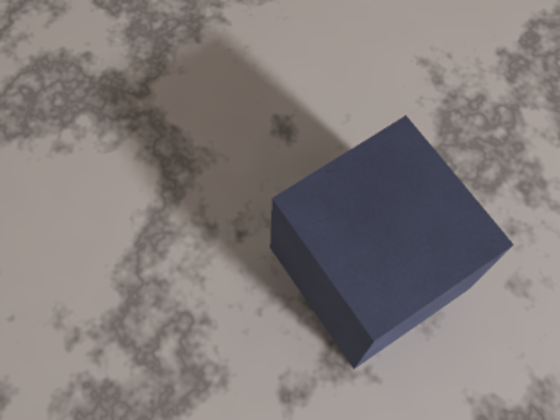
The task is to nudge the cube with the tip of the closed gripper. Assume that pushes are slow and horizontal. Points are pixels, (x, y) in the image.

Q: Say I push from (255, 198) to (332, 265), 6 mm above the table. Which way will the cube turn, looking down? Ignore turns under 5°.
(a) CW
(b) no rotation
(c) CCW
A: c
